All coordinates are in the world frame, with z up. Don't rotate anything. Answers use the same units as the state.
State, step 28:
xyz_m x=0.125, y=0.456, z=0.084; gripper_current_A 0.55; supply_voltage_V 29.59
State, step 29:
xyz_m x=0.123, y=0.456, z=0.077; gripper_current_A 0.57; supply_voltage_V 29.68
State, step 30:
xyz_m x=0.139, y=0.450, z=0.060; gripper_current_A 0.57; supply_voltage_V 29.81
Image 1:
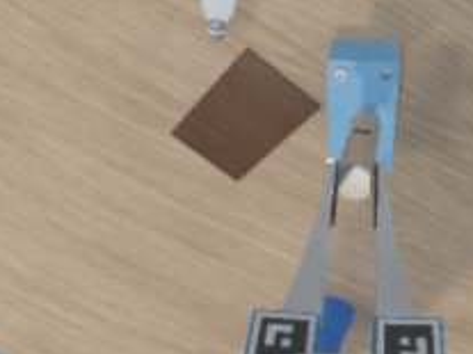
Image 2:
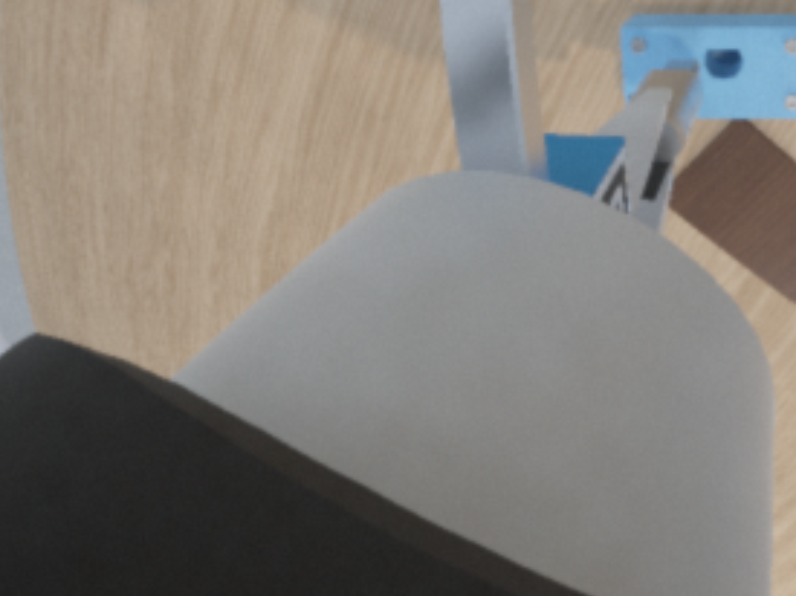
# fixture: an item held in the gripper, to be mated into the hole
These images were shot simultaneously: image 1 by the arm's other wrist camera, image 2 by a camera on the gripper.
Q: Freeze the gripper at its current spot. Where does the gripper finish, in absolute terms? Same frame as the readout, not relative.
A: x=0.139, y=0.450, z=0.060
